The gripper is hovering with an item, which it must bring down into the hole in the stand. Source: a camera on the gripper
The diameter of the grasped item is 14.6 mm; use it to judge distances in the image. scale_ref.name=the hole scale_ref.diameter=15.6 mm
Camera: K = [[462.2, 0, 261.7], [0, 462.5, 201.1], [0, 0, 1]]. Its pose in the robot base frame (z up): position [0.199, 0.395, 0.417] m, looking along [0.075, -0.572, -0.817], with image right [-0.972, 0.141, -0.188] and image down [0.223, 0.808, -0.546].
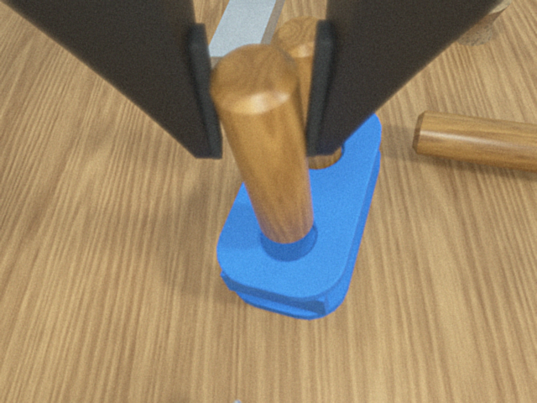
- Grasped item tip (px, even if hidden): (286, 220)
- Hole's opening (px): (287, 234)
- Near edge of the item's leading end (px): (291, 238)
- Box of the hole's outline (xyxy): [259, 210, 315, 259]
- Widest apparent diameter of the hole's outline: 56 px
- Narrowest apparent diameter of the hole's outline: 48 px
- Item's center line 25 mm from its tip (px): (275, 173)
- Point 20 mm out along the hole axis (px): (275, 194)
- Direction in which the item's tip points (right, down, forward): [0.14, 0.45, 0.88]
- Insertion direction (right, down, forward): [0.19, 0.55, 0.82]

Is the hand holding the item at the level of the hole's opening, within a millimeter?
No
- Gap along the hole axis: 7 mm
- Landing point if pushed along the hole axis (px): (290, 234)

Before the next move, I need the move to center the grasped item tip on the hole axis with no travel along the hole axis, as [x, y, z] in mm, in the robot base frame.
[0.8, -0.2, 0.0]

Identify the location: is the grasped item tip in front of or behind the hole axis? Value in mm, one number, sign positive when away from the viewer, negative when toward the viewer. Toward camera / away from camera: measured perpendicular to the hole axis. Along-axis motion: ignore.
0

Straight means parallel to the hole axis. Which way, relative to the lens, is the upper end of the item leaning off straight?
Toward the lens

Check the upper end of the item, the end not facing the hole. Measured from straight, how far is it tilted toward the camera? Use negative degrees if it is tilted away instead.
7°

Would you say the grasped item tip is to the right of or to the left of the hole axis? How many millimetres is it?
1 mm right

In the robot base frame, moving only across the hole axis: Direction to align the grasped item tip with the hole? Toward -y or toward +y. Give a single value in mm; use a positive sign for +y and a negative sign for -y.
0

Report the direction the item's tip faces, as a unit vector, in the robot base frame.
[0.03, -0.12, -0.99]

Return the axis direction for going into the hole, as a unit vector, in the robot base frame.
[0.00, 0.00, -1.00]
